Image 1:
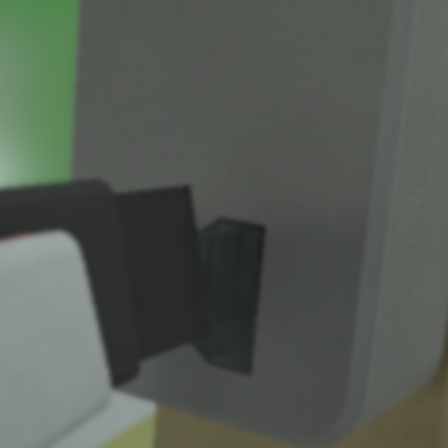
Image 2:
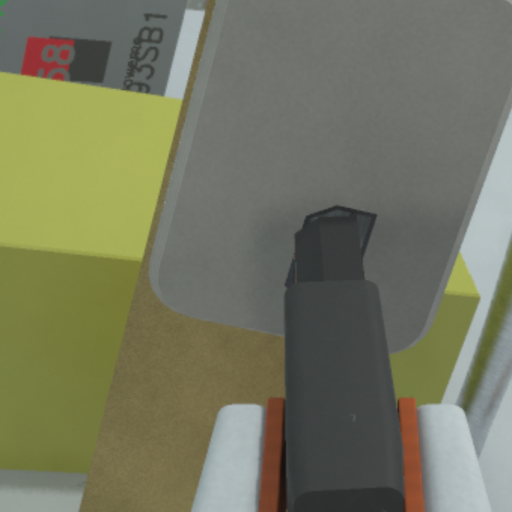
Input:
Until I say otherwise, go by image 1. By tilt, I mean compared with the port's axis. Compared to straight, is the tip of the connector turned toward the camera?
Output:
No
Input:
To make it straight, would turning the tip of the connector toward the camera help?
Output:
Yes
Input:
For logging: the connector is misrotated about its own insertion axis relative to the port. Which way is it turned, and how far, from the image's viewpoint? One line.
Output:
counterclockwise 16 degrees
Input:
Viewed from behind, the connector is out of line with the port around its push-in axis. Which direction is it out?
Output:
Counterclockwise
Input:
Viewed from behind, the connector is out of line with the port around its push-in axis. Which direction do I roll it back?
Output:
Clockwise
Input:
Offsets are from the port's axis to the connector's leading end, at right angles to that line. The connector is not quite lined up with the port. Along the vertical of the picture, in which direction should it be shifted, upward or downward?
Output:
Downward
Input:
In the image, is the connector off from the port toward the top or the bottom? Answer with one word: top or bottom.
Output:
top
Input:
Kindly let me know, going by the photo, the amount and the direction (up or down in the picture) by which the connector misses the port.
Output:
Up, 5.3 mm
